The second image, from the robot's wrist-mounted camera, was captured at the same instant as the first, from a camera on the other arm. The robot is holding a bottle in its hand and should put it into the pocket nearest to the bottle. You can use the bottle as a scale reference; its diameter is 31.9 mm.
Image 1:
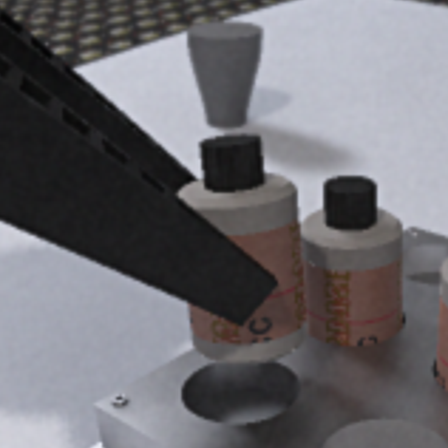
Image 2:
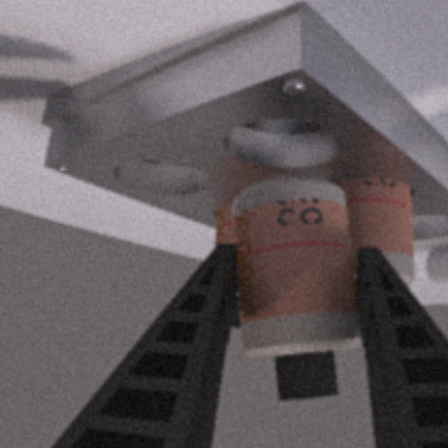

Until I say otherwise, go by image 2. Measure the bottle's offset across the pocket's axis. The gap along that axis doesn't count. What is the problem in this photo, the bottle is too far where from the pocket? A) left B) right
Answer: B
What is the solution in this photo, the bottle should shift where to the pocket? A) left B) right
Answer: A
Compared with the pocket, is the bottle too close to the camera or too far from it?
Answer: Too far
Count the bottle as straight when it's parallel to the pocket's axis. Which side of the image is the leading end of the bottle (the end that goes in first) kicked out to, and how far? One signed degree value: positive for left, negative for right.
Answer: 6.6°
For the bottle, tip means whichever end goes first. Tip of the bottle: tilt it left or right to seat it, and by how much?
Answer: Right by 6.6°
